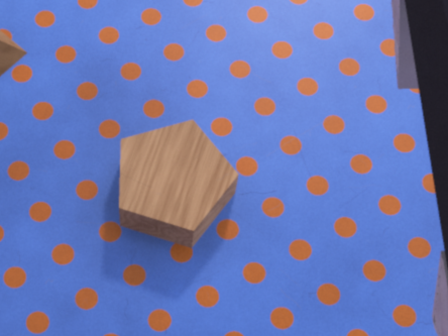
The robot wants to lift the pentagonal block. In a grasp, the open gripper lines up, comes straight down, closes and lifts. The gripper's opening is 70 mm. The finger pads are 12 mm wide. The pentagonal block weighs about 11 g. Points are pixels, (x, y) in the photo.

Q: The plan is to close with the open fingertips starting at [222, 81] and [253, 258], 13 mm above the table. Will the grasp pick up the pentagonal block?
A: No.
